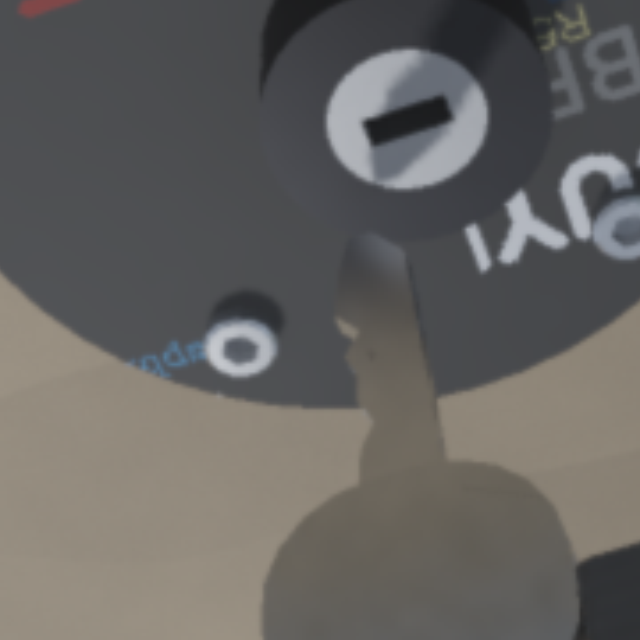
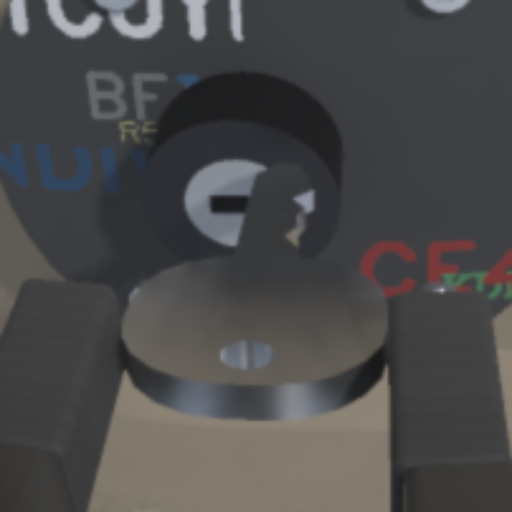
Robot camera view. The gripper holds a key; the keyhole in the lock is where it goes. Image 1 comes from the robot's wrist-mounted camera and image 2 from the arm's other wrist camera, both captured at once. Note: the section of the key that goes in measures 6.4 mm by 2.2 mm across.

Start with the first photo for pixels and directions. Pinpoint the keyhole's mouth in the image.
(407, 120)

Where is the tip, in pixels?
(364, 244)

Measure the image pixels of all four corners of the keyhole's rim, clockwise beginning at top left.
(359, 120), (444, 92), (454, 120), (370, 147)

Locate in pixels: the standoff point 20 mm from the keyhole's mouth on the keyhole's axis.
(427, 274)

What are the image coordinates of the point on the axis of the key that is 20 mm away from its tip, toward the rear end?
(396, 449)

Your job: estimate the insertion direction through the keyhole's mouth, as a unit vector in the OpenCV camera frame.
[-0.02, -0.45, 0.89]

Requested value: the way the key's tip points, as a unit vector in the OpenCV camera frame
[-0.09, -0.61, 0.79]

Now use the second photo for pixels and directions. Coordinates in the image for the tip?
(289, 172)

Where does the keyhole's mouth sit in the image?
(239, 204)

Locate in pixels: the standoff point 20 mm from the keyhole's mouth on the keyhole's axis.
(218, 320)

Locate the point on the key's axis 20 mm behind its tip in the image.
(271, 256)

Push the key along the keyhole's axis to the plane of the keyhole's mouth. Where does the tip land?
(291, 153)

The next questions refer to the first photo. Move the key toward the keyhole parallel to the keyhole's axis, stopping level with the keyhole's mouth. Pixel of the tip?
(362, 216)

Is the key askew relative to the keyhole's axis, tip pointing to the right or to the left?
left

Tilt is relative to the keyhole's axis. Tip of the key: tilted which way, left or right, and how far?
3° to the left

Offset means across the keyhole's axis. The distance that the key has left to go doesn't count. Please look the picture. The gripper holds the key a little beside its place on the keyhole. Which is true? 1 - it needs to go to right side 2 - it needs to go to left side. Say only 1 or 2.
1

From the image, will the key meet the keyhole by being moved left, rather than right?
No

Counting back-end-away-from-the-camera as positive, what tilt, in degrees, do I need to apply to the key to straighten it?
-11 degrees

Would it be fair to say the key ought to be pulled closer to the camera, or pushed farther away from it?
pulled

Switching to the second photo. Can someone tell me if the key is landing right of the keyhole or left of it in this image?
It's landing right of it.

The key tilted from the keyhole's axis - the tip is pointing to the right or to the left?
right

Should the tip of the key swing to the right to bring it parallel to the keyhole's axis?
no
